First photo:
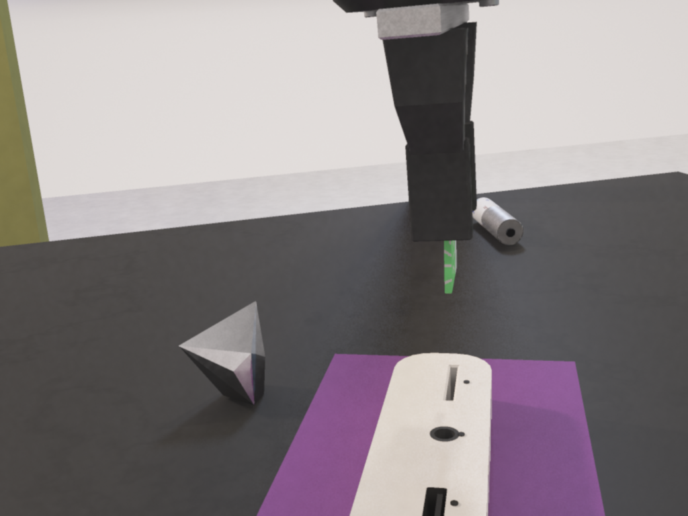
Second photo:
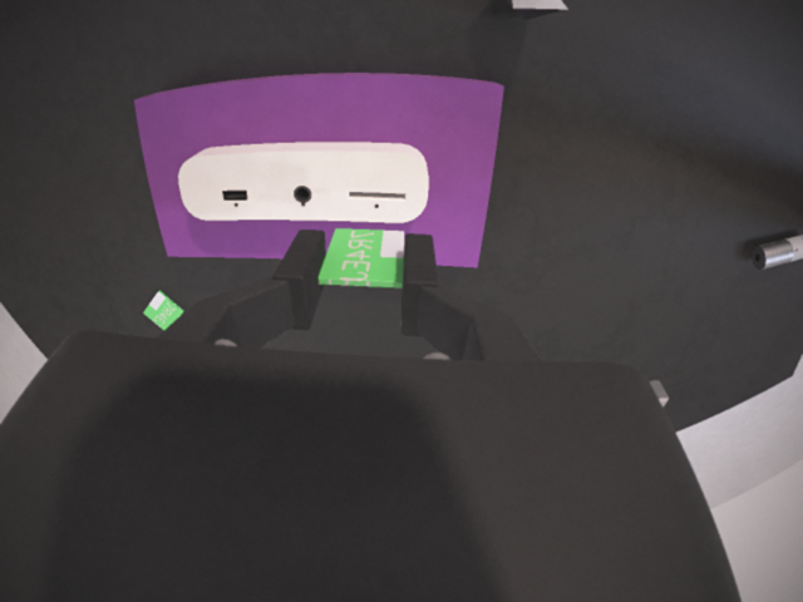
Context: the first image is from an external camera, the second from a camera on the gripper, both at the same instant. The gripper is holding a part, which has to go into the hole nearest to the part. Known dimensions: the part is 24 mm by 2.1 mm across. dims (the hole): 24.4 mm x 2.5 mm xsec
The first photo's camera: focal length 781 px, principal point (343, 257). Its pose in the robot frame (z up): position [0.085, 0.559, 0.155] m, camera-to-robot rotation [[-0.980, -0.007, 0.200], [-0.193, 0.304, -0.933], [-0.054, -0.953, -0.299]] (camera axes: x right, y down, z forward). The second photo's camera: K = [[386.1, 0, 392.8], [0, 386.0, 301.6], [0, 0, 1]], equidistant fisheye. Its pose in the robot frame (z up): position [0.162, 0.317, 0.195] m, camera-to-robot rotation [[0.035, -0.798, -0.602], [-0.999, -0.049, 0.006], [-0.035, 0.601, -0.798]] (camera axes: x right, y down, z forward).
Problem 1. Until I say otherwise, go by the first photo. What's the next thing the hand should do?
It's lined up and straight, so guide it straight in.
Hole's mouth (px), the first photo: (451, 381)
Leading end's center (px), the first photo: (450, 280)
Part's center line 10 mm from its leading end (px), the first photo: (450, 249)
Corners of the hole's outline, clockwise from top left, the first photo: (450, 365), (457, 365), (453, 399), (445, 399)
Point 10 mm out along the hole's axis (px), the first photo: (451, 353)
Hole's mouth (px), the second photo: (376, 195)
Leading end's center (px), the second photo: (369, 232)
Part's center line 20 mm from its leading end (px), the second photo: (364, 261)
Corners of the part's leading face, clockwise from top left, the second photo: (335, 228), (404, 231), (403, 236), (336, 233)
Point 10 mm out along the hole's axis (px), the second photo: (375, 204)
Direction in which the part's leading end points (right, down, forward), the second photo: [0.03, -0.60, 0.80]
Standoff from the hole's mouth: 35 mm
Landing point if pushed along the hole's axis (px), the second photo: (376, 196)
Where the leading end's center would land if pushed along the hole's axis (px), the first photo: (452, 381)
